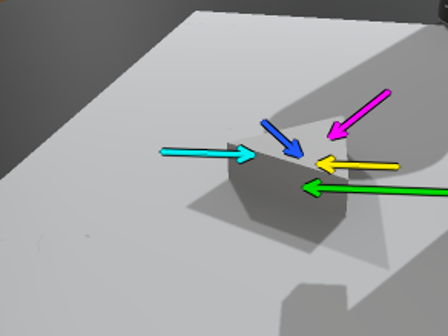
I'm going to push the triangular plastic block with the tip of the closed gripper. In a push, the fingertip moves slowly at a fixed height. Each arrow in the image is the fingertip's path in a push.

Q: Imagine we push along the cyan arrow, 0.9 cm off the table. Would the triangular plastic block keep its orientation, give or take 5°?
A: Yes
